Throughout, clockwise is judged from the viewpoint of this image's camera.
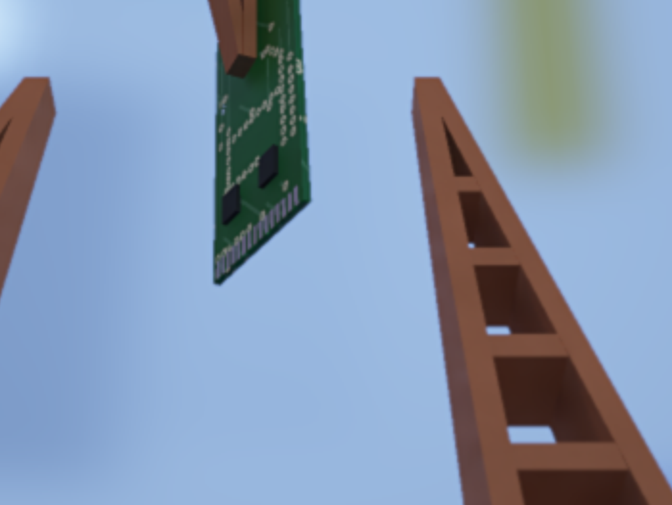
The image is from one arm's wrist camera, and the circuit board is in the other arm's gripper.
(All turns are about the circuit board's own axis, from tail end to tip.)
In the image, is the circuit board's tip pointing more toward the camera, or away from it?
Toward

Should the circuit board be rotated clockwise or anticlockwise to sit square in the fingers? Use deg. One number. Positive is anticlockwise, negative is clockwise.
7

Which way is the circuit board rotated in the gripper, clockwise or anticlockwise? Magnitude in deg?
7° clockwise
